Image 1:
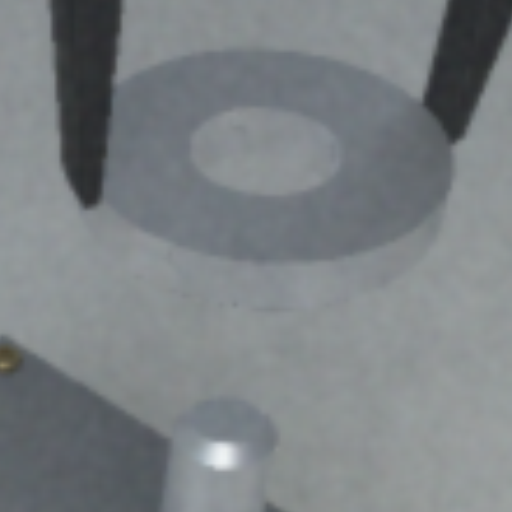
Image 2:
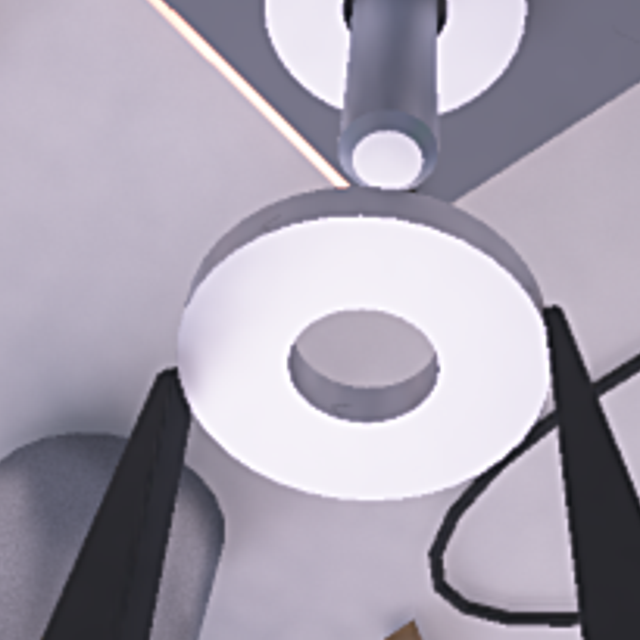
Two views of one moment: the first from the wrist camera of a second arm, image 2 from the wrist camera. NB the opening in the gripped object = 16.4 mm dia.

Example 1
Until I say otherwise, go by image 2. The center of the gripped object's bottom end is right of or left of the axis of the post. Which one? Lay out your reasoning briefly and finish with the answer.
Leading end at (366, 332), post at (387, 160)
Gap along the axis ≈ 31.7 mm
Pushed straight on, it lands at (376, 169)
Its miss has a component of 10.5 px left
Scale that way ≈ 7.75 px/mm
Offset = 10.5 / 7.75 = 1.4 mm
Answer: left

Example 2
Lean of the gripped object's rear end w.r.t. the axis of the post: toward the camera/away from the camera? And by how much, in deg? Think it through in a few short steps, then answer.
Leading end at (366, 332)
10 mm back along its center line: (361, 395)
If it were straight, that would be at (362, 395)
The difference has a component of 0.1 px away from the camera
At about 7.14 px/mm, that's 0.1 / 7.14 = 0.0 mm
Its rear end leans asin(0.0 / 10) = 0° that way
Answer: 0°
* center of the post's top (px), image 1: (227, 420)
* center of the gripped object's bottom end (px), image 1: (258, 197)
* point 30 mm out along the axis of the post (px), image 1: (266, 202)
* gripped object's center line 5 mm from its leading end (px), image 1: (264, 156)
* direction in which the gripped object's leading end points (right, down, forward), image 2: [0.03, -0.50, 0.87]
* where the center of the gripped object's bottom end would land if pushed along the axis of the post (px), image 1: (218, 428)

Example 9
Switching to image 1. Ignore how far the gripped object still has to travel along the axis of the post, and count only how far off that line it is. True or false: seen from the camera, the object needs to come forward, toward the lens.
False

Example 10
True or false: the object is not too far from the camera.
True
